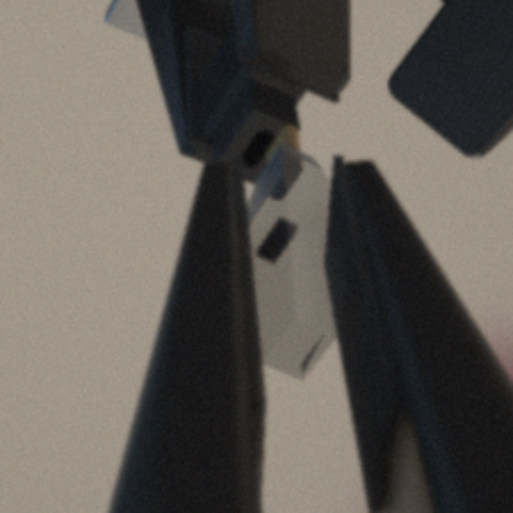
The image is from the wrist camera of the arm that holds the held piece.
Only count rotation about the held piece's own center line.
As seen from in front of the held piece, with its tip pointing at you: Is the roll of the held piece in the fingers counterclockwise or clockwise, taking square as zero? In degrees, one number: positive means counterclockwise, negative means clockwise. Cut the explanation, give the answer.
29
